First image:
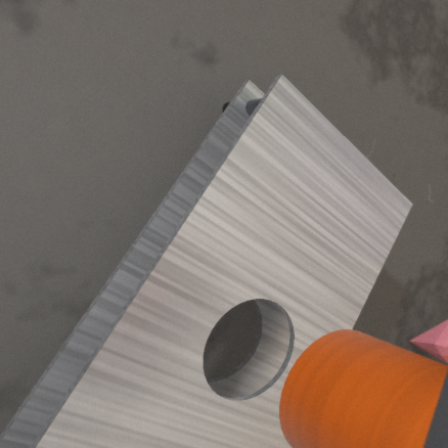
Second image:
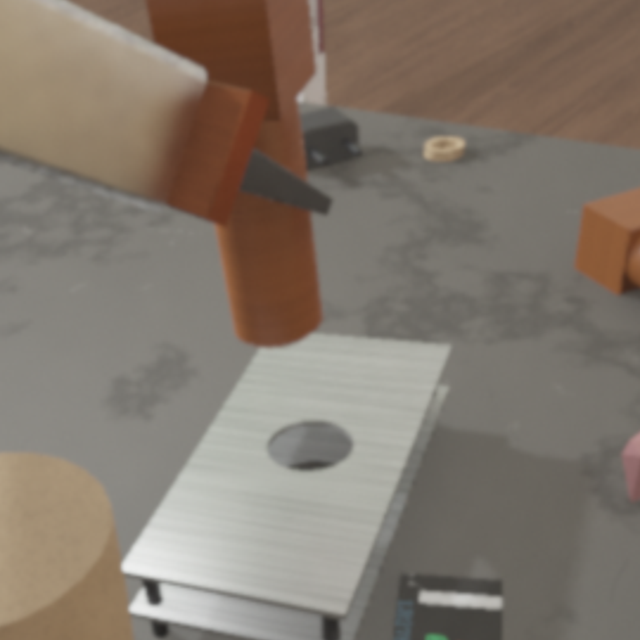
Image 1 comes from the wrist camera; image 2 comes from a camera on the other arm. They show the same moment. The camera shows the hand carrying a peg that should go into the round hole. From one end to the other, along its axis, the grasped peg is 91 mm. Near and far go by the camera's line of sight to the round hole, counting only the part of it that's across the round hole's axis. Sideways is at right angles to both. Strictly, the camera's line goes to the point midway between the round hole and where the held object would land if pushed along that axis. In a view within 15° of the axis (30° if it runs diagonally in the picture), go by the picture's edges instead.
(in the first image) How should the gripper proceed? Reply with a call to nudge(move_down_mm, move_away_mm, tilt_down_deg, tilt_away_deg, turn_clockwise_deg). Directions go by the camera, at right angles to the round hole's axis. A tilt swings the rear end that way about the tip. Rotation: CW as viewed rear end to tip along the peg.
nudge(-0.5, 7.0, -2, 4, 0)
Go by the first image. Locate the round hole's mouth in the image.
(251, 349)
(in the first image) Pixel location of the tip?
(330, 389)
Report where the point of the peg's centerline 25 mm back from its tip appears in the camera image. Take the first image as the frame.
(418, 437)
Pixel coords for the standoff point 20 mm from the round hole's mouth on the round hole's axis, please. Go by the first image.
(298, 371)
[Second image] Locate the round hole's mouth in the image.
(309, 445)
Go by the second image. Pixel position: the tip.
(279, 328)
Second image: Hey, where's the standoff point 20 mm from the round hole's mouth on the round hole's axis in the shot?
(307, 388)
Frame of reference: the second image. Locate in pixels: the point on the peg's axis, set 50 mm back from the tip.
(252, 150)
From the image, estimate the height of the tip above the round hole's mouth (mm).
39.2 mm
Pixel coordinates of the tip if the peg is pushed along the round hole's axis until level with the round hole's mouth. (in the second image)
(287, 443)
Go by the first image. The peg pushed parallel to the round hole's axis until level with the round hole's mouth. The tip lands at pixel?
(229, 340)
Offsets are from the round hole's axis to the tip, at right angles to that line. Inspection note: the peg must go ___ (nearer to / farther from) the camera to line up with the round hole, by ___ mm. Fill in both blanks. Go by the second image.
Nearer to, 1.9 mm
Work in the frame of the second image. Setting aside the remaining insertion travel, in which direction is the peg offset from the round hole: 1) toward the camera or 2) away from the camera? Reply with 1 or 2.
2
